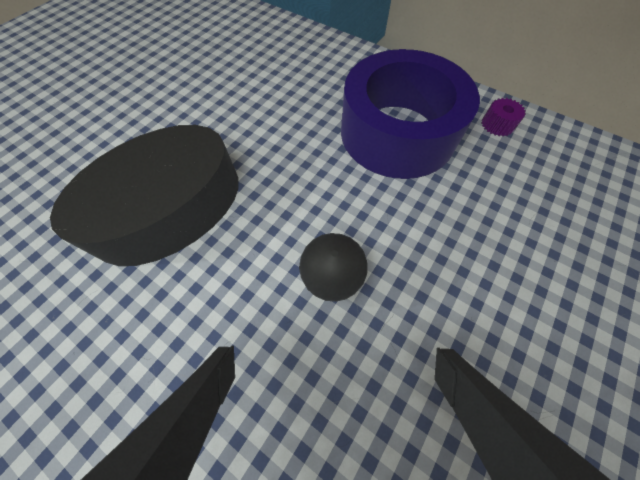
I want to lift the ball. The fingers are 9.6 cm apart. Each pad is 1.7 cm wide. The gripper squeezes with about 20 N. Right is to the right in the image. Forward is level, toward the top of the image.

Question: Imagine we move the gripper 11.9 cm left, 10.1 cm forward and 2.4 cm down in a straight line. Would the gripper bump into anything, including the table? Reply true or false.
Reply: true
